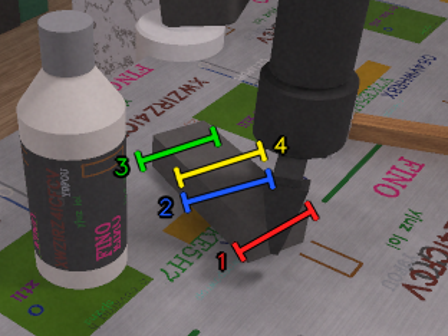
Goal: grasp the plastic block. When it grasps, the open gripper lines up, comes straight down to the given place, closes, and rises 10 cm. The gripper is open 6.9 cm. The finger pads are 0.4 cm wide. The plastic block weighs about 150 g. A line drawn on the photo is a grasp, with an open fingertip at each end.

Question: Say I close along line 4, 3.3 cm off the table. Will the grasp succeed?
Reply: No
